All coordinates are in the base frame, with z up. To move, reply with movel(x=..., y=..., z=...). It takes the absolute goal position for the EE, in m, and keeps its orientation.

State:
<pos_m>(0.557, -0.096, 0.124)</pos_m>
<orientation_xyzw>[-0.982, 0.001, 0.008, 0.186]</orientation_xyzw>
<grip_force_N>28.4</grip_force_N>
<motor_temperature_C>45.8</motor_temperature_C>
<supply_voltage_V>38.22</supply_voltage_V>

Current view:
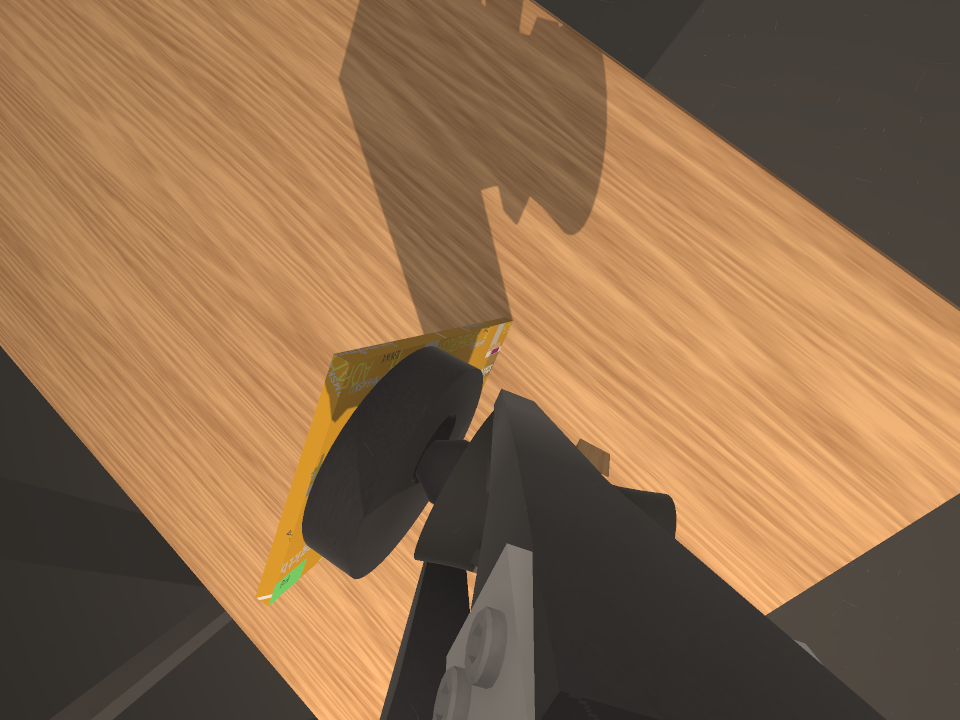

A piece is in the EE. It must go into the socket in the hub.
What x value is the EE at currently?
0.557 m
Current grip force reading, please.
28.4 N
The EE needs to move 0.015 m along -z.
movel(x=0.557, y=-0.096, z=0.109)
